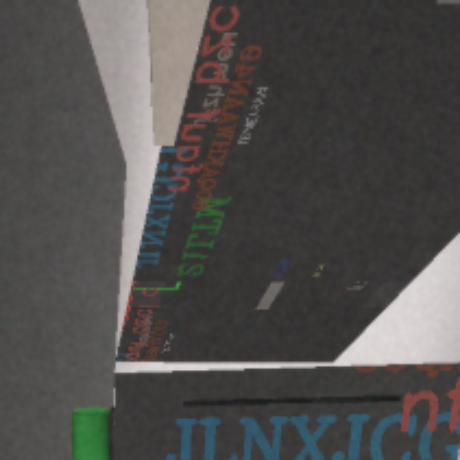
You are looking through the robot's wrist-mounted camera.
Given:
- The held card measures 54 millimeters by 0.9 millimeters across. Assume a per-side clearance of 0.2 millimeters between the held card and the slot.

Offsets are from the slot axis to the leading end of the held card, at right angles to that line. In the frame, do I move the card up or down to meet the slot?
down
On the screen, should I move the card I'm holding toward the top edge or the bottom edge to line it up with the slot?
bottom
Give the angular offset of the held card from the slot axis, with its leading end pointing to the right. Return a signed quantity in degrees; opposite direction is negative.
-5
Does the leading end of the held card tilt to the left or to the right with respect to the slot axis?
Left
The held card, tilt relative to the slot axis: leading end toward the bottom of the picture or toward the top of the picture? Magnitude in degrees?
Down, 15°
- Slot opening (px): (290, 400)
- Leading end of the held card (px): (224, 361)
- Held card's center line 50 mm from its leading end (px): (310, 214)
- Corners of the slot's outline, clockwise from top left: (188, 400), (397, 395), (396, 400), (188, 405)
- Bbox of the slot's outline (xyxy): [188, 395, 397, 405]
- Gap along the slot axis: 7 mm
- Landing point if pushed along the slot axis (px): (219, 366)
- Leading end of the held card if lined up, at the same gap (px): (298, 396)
